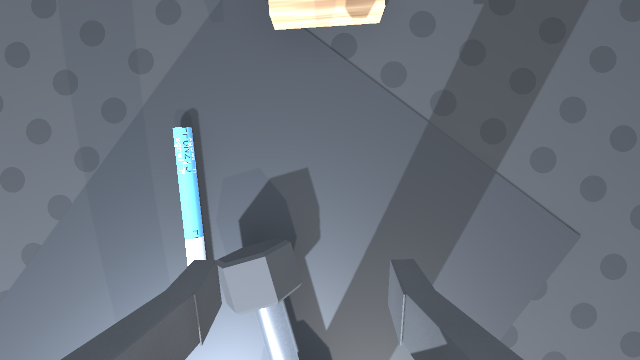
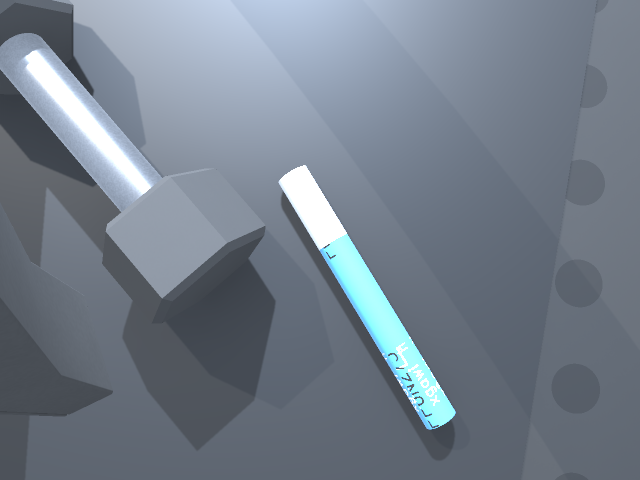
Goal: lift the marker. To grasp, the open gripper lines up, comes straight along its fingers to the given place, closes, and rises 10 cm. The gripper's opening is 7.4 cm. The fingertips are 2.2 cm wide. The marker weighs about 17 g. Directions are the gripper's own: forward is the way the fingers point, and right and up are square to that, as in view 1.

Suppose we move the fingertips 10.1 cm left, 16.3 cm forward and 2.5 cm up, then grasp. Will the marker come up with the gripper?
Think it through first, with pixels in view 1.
Open fingertips: (163, 154) and (244, 153)
Their height above the table: 0.7 cm
Way in: clear.
The fingers overlap it by 1.2 cm from their tips.
Width at the pads: 1.7 cm
Once gripped, the pads press on it head-on.
Weight: about 17 g
Center of mass: (190, 205)
The pads can hold that.
Answer: Yes

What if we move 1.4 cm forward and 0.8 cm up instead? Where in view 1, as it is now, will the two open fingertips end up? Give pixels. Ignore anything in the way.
(227, 250) and (383, 250)

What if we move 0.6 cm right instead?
(233, 282) and (403, 282)

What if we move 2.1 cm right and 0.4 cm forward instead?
(269, 276) and (435, 276)
